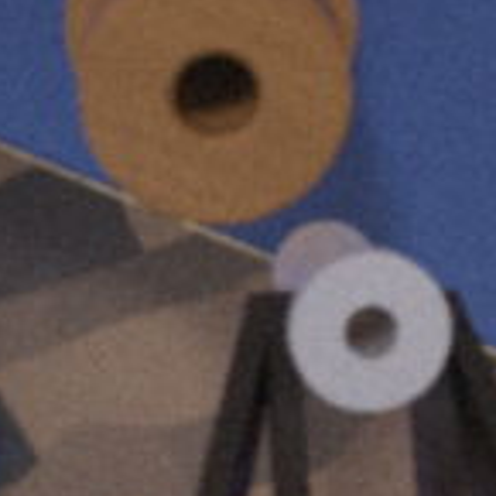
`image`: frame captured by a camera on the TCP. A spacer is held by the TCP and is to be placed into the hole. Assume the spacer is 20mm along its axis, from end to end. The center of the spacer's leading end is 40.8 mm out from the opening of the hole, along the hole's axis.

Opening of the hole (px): (216, 97)
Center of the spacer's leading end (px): (325, 272)
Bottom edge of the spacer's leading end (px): (327, 323)
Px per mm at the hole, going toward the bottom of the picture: 13.1
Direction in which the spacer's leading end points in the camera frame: [-0.18, -0.12, 0.98]
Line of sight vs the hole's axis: 14.8°
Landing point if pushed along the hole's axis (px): (293, 95)
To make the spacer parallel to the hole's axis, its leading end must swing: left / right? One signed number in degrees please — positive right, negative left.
3.8
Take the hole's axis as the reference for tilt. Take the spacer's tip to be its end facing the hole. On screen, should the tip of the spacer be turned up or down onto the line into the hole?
up
